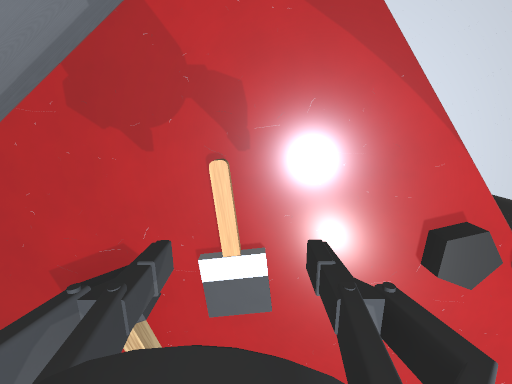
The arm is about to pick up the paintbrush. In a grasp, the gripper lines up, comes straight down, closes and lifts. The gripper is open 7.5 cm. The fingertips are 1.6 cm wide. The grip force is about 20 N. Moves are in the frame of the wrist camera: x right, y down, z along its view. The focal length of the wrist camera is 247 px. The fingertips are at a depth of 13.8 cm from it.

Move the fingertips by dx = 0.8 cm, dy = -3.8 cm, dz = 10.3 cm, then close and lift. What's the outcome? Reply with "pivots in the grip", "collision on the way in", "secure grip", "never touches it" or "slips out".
collision on the way in

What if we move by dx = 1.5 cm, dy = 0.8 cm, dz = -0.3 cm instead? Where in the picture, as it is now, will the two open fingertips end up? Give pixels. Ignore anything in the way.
[197, 270] and [333, 269]

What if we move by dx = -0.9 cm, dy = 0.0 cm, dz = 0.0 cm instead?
[155, 254] and [289, 254]
